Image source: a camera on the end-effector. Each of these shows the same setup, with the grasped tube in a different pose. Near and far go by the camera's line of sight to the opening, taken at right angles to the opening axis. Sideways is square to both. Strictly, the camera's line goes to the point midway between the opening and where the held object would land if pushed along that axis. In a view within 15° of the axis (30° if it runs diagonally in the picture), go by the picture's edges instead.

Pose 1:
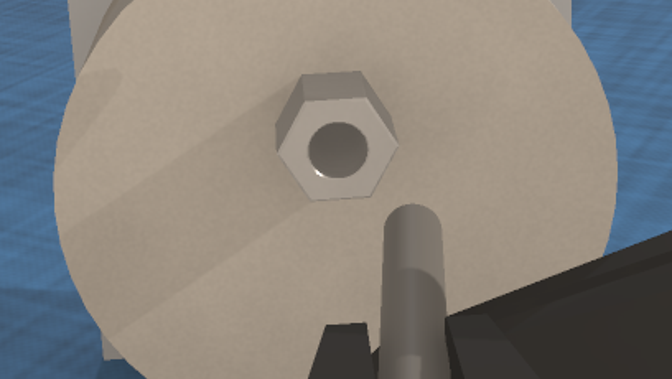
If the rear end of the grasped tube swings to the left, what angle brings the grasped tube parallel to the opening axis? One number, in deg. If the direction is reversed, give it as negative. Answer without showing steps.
-6
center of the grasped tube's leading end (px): (412, 230)
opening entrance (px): (338, 151)
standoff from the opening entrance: 27.0 mm

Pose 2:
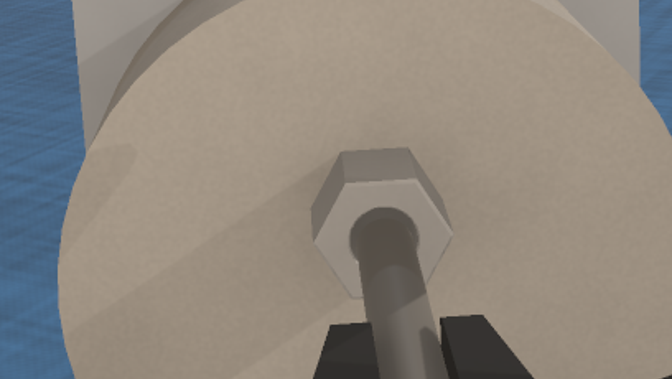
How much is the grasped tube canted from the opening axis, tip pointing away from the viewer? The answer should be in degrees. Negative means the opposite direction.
0
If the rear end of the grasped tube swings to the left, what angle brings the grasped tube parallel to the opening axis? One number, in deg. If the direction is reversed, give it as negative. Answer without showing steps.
0
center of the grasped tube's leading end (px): (385, 245)
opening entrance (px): (384, 240)
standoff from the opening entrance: 1.5 mm

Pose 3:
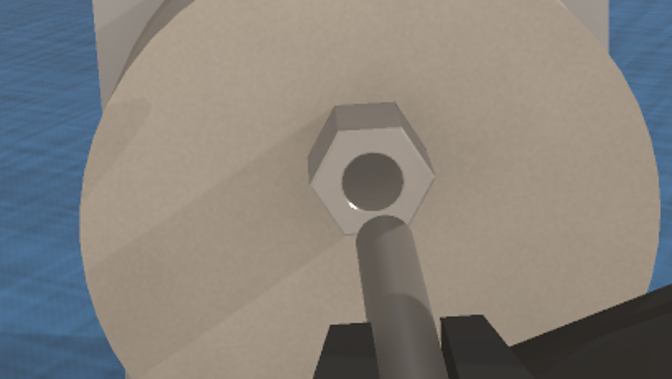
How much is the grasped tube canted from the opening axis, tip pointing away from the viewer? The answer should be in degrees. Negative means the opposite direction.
-1
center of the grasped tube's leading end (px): (384, 242)
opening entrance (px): (372, 182)
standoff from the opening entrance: 20.5 mm

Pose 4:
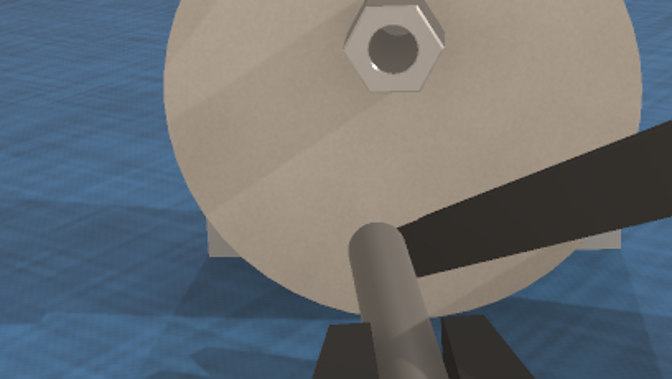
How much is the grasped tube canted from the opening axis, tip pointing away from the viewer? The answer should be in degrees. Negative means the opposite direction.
2
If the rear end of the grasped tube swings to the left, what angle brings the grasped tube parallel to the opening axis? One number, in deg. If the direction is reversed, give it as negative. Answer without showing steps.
8
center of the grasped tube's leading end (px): (377, 249)
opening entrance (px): (393, 50)
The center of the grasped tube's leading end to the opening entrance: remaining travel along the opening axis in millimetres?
Unclear from nearly end-on: roughly 53 to 76 mm. A look from the side would settle it.

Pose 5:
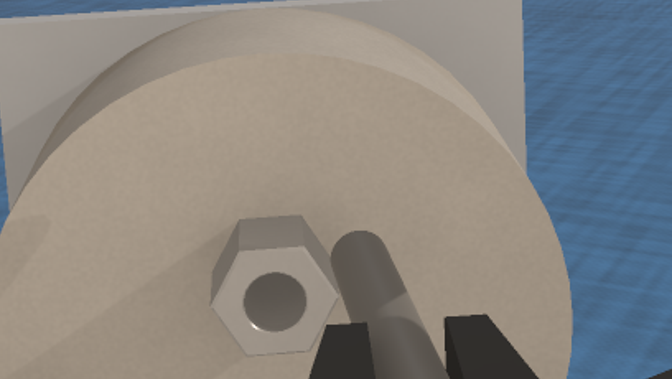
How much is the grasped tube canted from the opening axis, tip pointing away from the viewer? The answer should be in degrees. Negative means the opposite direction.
2
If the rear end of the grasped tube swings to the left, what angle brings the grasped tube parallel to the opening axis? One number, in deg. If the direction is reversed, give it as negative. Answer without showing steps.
4
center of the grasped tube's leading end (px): (359, 258)
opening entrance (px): (275, 303)
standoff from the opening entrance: 15.6 mm

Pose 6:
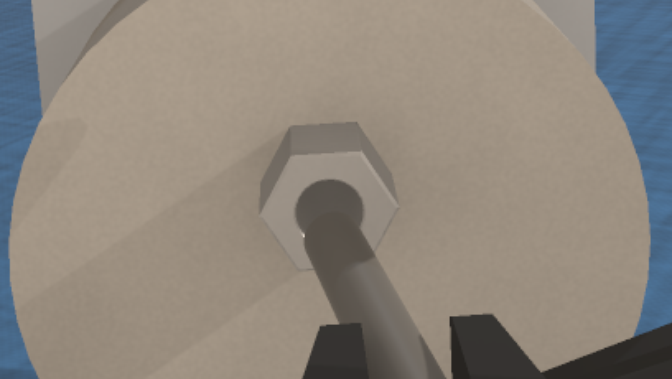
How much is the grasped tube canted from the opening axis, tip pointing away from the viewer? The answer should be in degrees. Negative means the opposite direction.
-3
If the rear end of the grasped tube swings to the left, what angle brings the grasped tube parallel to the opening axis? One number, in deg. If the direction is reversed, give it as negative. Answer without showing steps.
10
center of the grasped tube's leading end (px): (332, 239)
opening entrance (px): (329, 212)
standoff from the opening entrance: 4.0 mm

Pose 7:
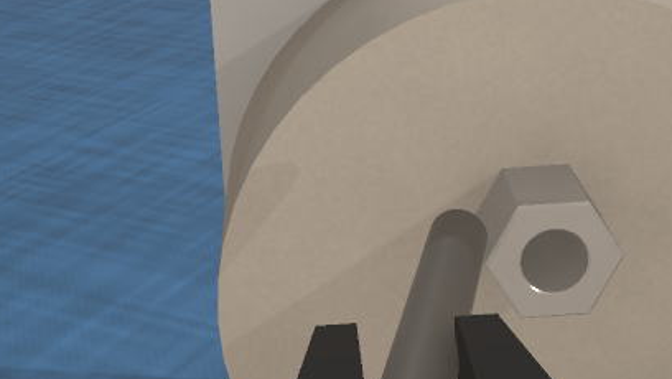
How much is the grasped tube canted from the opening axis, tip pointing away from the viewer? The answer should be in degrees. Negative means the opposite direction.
5
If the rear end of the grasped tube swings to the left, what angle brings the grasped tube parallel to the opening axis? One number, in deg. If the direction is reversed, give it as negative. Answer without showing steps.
-13
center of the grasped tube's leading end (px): (458, 236)
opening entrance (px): (554, 262)
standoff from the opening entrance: 1.0 mm

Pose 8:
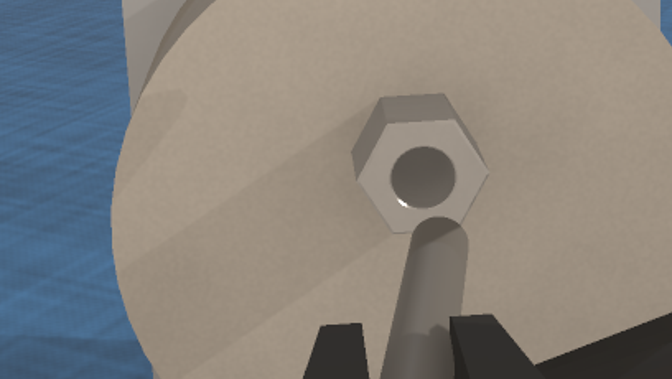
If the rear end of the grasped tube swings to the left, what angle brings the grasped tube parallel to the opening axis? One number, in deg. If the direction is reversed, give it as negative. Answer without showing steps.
-10
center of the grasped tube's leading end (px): (439, 243)
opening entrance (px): (423, 178)
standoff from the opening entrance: 11.7 mm
